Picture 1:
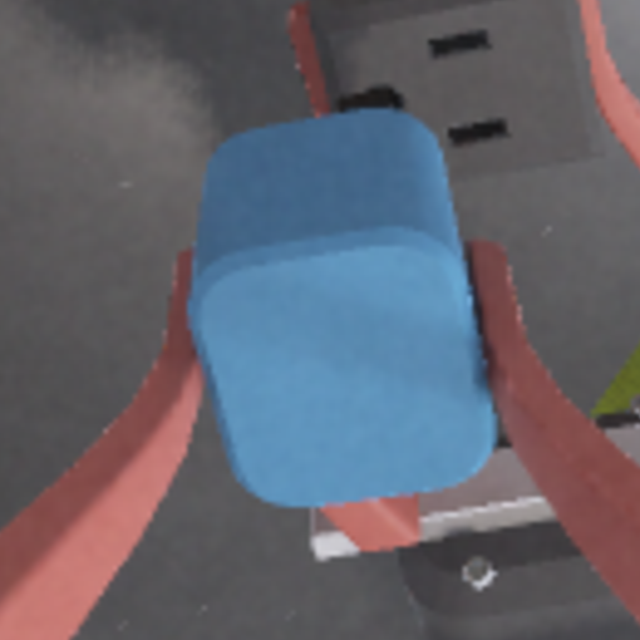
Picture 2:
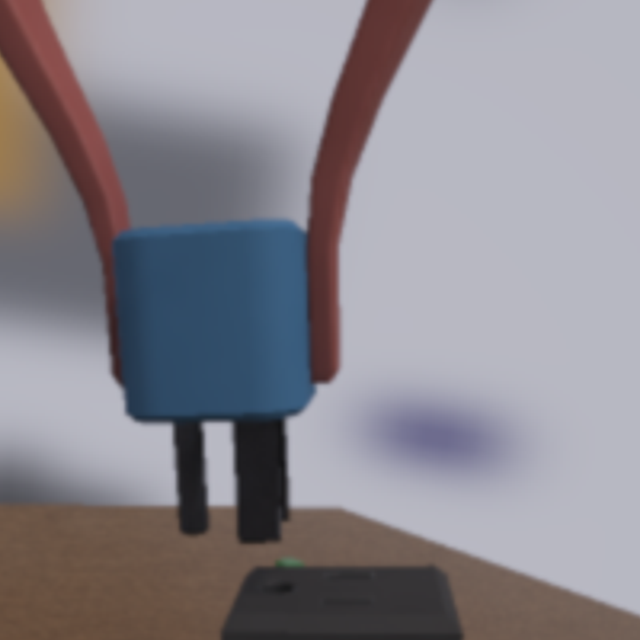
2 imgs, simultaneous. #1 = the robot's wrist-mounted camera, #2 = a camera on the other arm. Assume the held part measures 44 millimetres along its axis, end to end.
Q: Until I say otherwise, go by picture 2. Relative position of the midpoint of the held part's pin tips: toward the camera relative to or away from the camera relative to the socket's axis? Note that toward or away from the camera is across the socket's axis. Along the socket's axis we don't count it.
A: away

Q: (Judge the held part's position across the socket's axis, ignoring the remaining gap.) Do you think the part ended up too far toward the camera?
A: No

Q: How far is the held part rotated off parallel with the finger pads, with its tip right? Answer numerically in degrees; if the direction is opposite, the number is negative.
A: 0

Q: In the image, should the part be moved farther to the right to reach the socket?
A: Yes

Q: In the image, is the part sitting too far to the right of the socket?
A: No
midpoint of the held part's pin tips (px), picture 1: [333, 149]
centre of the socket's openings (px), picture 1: [427, 97]
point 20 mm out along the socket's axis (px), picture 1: [442, 176]
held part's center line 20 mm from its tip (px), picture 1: [337, 239]
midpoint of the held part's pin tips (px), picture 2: [232, 532]
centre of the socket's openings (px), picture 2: [314, 587]
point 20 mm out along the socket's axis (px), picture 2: [310, 458]
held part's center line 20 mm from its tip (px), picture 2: [225, 401]
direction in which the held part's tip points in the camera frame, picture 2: [0.05, 0.97, 0.22]
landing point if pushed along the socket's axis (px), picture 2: [235, 587]
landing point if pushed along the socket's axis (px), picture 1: [332, 116]
